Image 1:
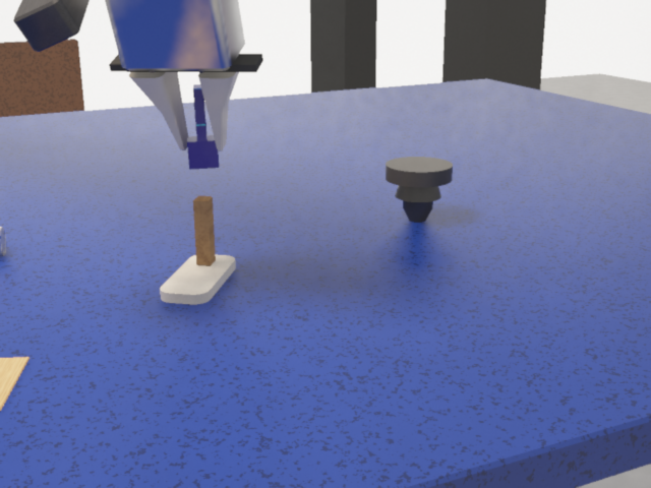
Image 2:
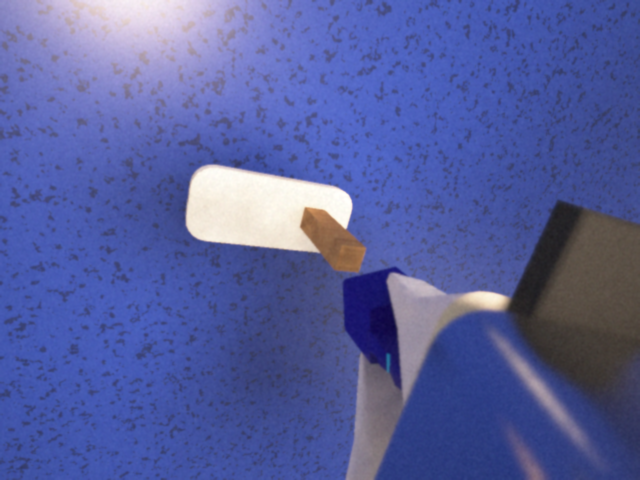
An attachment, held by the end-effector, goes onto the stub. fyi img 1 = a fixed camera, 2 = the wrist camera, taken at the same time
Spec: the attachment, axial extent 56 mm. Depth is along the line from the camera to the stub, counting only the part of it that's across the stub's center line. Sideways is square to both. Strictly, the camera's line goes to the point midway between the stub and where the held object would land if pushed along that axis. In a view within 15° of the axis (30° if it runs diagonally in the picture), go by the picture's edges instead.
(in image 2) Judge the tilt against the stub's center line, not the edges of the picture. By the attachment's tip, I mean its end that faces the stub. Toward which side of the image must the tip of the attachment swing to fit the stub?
Right

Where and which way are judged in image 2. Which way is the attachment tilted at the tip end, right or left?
Left

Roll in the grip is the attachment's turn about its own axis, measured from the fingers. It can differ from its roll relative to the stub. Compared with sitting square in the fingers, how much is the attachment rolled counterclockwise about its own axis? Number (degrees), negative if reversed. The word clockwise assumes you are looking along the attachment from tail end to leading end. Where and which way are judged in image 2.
20.3

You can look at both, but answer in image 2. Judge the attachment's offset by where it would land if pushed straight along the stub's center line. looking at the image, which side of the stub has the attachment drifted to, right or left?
left

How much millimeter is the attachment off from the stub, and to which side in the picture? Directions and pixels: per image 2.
4.3 mm to the left

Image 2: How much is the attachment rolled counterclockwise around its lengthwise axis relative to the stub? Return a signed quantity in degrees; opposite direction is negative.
18.1

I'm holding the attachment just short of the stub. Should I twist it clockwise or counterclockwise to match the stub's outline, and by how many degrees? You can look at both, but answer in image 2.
Clockwise, 18.1 degrees.

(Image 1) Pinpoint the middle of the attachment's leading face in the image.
[204, 165]

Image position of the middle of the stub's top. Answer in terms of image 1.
[202, 197]

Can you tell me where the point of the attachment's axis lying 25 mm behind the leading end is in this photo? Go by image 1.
[201, 130]

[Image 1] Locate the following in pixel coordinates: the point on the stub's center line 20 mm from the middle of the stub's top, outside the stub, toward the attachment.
[201, 170]

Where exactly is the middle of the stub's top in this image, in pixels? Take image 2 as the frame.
[351, 260]

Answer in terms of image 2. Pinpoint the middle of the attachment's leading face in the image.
[370, 298]

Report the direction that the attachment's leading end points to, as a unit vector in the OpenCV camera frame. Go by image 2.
[-0.36, -0.36, 0.86]

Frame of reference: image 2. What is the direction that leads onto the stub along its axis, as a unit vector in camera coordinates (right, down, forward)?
[-0.34, -0.39, 0.86]

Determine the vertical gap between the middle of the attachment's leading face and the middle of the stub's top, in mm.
24.3

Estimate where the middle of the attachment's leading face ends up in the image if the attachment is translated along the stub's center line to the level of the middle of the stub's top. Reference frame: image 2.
[343, 267]

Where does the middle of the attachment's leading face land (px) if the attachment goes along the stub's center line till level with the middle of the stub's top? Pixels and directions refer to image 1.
[206, 198]

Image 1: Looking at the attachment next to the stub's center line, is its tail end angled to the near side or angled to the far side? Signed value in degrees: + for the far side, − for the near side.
1.5

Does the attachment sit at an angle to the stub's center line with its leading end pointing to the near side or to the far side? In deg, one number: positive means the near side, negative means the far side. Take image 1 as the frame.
1.5
